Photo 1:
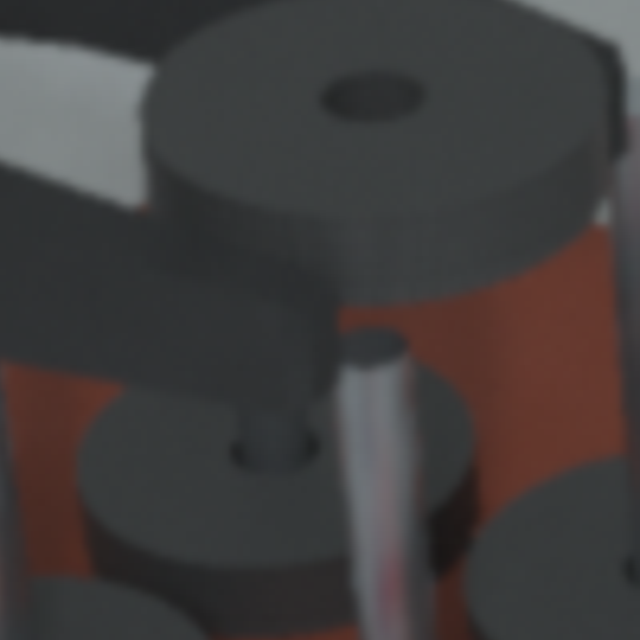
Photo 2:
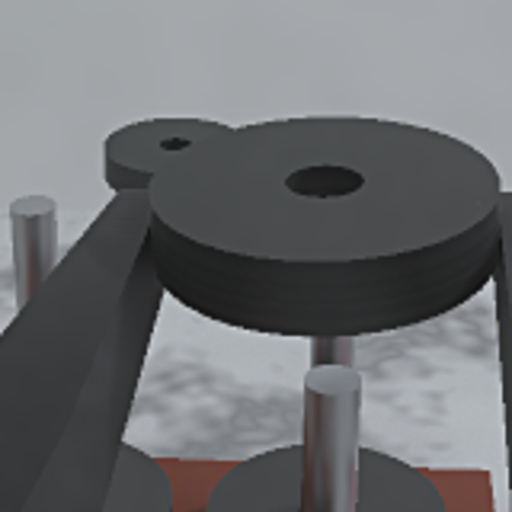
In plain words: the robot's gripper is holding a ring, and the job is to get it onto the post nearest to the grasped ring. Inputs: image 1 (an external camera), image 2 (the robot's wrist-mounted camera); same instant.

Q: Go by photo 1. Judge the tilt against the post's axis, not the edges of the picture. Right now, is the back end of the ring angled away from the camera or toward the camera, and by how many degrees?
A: Away from the camera, 2 degrees
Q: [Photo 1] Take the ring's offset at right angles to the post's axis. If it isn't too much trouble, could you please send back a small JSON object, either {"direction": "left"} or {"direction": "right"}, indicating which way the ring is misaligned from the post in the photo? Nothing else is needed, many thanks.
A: {"direction": "right"}
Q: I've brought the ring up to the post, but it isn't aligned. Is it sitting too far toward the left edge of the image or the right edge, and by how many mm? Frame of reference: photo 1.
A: The right edge, 2 mm
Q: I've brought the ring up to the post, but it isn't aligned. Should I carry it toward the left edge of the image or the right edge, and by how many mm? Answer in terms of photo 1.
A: The left edge, 2 mm
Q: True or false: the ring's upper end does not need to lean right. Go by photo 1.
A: true
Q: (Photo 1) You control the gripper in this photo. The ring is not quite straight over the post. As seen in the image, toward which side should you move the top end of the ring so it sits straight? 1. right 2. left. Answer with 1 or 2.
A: 2
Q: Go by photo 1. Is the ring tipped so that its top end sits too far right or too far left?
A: right
